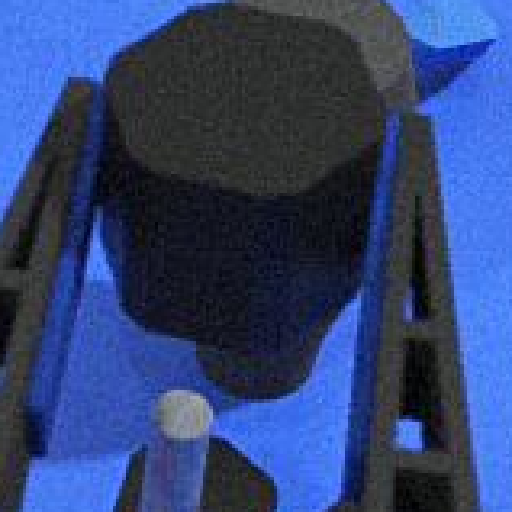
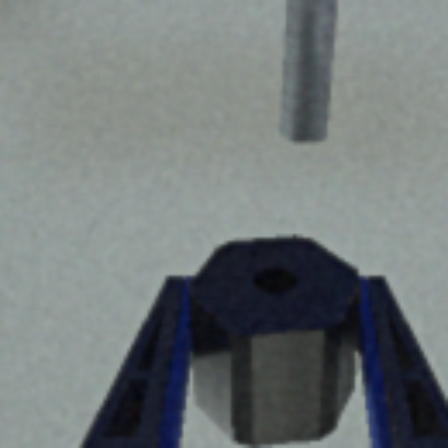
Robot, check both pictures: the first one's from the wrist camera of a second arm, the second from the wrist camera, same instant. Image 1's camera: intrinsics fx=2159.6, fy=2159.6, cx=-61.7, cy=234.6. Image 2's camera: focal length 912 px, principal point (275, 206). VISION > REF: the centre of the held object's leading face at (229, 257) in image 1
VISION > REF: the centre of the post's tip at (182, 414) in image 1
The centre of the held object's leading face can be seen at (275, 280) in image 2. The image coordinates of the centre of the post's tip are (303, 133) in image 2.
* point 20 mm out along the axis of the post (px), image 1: (197, 305)
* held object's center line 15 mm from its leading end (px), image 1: (239, 153)
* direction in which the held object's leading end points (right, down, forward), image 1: [0.04, 0.69, 0.73]
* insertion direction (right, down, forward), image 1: [0.01, 0.64, 0.77]
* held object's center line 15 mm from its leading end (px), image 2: (274, 353)
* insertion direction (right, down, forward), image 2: [0.05, -0.88, -0.47]
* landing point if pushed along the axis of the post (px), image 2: (284, 127)
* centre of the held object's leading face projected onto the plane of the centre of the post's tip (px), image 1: (207, 403)
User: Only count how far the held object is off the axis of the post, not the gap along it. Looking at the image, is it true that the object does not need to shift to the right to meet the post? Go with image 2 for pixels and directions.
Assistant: No
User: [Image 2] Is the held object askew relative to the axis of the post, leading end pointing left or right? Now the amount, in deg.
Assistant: left, 2 degrees
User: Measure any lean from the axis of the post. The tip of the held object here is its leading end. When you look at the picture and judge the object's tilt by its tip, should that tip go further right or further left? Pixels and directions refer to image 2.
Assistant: The tip should go further right.
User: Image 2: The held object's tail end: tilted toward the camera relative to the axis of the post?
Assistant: no
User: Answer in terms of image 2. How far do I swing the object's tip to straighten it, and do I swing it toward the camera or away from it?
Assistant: 3°, away from the camera
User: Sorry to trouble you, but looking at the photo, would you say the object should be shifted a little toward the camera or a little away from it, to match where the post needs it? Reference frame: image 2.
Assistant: toward
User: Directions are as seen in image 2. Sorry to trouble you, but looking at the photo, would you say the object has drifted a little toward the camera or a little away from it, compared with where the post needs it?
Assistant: away
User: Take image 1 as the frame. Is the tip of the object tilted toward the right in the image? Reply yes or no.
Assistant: yes
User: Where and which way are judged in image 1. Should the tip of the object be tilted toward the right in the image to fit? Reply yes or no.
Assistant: no
